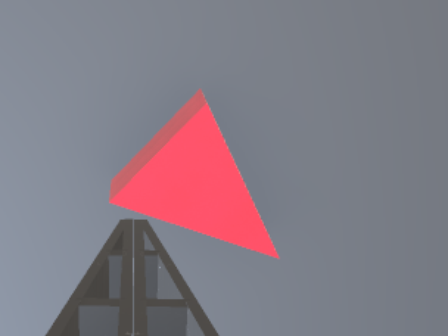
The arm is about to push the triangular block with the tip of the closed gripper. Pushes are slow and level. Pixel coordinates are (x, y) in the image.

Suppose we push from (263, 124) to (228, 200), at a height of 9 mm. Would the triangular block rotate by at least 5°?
Yes
